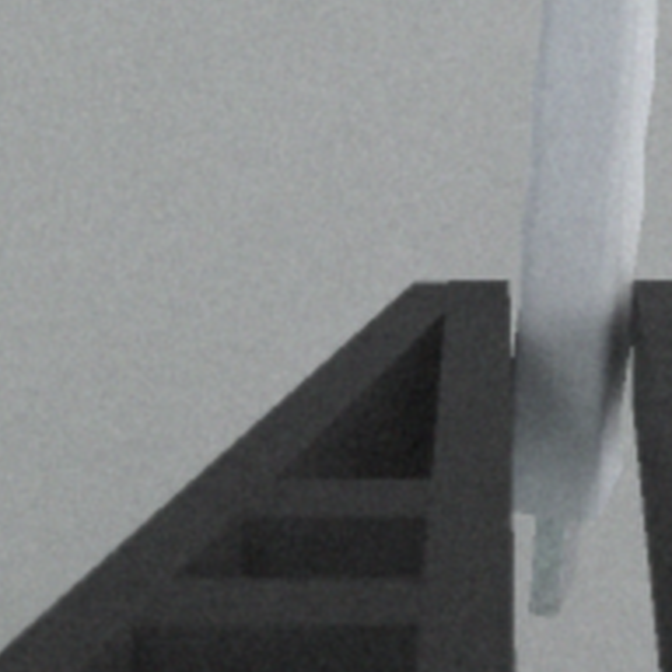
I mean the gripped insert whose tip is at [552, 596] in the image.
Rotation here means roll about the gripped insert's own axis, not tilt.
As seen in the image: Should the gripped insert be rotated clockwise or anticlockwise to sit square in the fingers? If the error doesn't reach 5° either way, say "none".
anticlockwise
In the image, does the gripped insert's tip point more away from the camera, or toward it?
away
